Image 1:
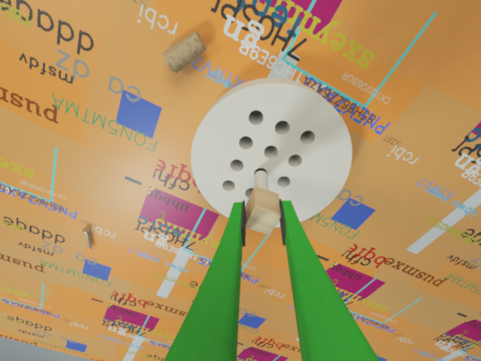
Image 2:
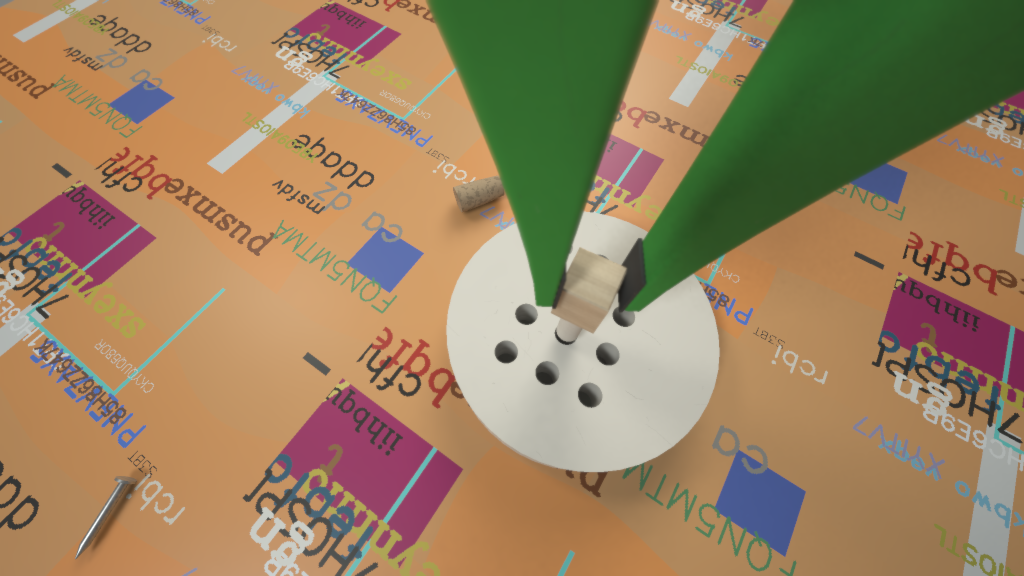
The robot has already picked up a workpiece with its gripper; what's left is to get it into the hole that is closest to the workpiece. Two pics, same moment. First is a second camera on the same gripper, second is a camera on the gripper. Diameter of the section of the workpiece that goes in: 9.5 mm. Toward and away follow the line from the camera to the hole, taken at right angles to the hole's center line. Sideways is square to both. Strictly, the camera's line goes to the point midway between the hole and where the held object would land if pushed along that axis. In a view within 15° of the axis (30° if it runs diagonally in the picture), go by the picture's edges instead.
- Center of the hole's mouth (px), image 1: [260, 173]
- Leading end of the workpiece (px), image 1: [260, 176]
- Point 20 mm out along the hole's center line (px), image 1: [261, 188]
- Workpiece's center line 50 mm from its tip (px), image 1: [262, 221]
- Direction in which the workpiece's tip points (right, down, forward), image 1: [0.05, -0.51, 0.86]
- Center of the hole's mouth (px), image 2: [566, 333]
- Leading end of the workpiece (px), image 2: [567, 330]
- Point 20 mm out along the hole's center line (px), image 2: [574, 317]
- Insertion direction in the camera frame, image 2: [-0.01, 0.40, 0.92]
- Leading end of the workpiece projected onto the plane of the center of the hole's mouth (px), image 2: [566, 333]
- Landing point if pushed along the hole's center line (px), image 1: [260, 173]
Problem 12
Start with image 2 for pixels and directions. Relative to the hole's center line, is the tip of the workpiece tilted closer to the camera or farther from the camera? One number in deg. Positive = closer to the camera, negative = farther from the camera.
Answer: 0.0
